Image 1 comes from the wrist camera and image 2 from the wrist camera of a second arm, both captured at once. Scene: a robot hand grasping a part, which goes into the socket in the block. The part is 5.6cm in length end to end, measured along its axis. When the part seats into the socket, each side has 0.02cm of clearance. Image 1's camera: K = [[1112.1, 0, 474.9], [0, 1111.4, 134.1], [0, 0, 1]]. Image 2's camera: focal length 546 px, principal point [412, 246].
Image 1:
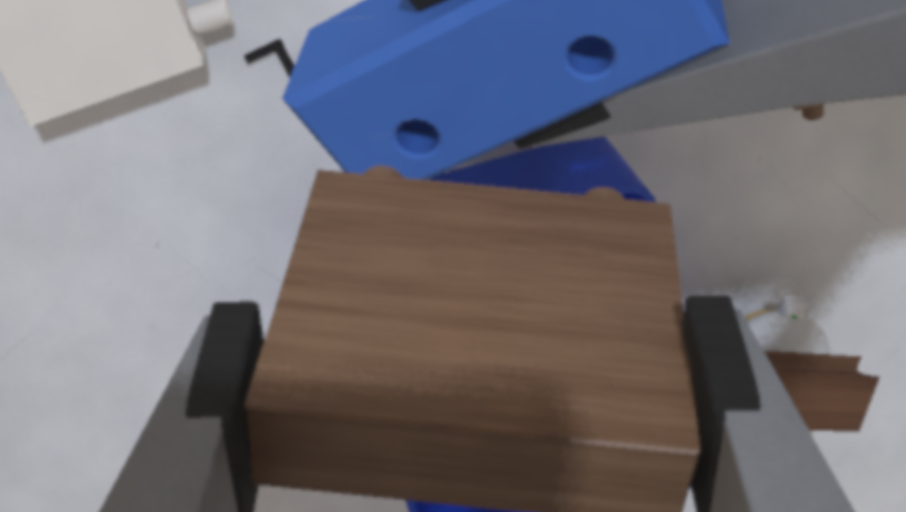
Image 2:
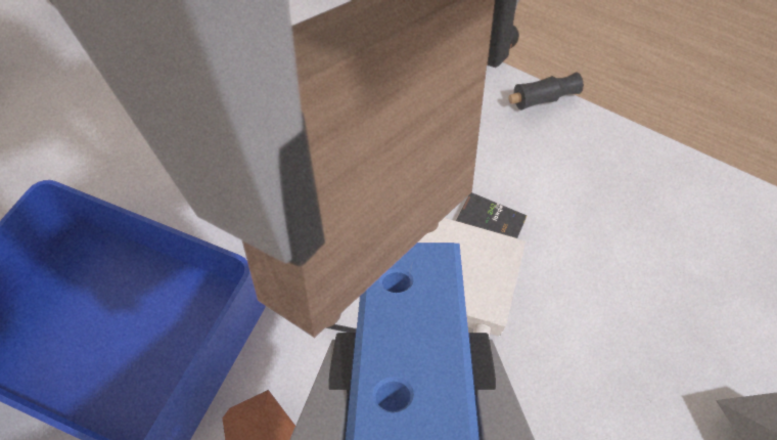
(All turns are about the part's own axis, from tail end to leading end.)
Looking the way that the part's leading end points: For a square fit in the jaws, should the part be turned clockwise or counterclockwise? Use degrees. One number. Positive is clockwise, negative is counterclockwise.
-4

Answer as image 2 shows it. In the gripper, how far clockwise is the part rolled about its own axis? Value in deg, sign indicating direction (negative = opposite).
4

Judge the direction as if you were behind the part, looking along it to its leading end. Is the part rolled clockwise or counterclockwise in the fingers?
Clockwise

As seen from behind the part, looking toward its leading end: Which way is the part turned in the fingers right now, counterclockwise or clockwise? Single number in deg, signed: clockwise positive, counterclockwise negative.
4
